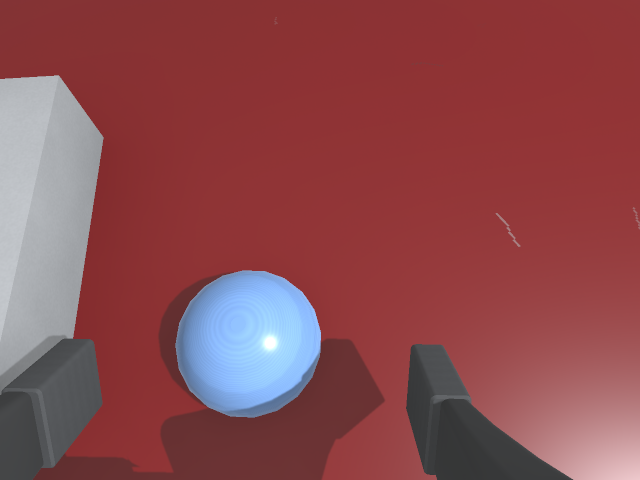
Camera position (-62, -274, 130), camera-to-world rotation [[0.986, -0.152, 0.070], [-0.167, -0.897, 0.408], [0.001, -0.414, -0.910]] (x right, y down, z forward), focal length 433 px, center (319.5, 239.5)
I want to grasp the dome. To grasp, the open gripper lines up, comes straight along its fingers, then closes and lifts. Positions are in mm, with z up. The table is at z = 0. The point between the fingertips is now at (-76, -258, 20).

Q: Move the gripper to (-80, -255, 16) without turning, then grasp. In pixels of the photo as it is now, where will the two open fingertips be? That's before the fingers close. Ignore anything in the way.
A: (89, 367) and (386, 372)

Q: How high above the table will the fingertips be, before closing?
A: 16 mm

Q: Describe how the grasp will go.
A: It slips out as the fingers close.
